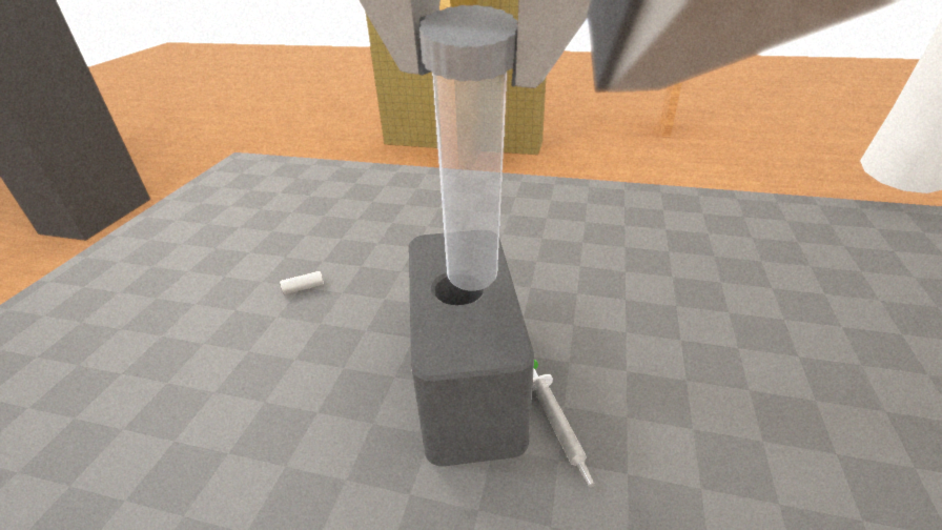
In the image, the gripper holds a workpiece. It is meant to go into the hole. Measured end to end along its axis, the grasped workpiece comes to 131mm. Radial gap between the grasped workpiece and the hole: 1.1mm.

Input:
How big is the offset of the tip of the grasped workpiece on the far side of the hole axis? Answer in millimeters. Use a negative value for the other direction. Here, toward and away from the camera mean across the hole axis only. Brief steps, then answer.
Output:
Tip at (472, 272), hole at (458, 286)
Gap along the axis ≈ 21.5 mm
Pushed straight in, it lands at (473, 302)
Its miss has a component of 16.2 px toward the camera
Scale that way ≈ 1.09 px/mm
Offset = 16.2 / 1.09 = 14.9 mm
Final answer: -14.9

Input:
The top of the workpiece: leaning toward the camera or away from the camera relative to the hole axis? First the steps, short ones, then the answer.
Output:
Tip at (472, 272)
50 mm back along its center line: (471, 202)
If it were straight, that would be at (468, 190)
The difference has a component of 10.6 px toward the camera
At about 1.0 px/mm, that's 10.6 / 1.0 = 10.6 mm
Its top leans asin(10.6 / 50) = 12° that way, so its tip points away from the camera
Final answer: toward

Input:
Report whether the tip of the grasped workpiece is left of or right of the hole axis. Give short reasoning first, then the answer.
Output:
Tip at (472, 272), hole at (458, 286)
Gap along the axis ≈ 21.5 mm
Pushed straight in, it lands at (473, 302)
Its miss has a component of 13.7 px right
Scale that way ≈ 1.71 px/mm
Offset = 13.7 / 1.71 = 8.0 mm
Final answer: right
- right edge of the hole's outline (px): (483, 285)
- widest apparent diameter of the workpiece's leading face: 45 px
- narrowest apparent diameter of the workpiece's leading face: 34 px
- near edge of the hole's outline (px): (459, 302)
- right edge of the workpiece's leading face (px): (494, 271)
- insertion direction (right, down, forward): [0.03, 0.81, 0.59]
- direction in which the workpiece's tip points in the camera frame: [0.01, 0.66, 0.75]
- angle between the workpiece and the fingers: 18°
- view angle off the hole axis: 51°
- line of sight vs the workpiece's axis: 41°
